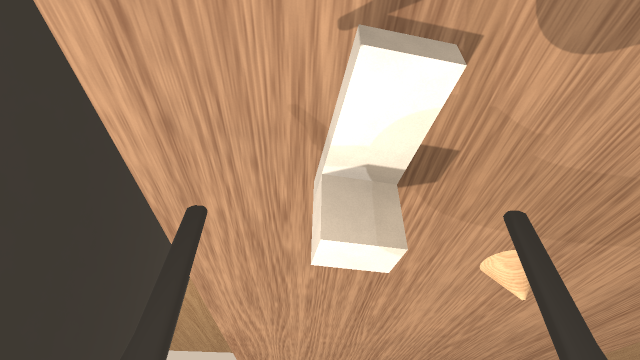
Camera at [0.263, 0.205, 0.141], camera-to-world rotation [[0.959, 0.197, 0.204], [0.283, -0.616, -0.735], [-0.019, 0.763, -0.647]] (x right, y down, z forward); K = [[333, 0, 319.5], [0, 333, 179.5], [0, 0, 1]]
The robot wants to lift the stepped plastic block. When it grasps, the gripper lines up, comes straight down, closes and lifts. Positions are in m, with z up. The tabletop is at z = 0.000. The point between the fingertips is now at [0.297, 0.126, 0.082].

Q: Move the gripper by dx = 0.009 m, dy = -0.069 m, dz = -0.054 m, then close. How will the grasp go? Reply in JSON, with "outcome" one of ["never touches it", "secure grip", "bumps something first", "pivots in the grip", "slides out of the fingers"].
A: {"outcome": "secure grip"}

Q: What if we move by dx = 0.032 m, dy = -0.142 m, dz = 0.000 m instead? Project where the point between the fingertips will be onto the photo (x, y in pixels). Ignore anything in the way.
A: [322, 340]

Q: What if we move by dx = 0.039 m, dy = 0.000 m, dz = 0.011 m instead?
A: [471, 263]
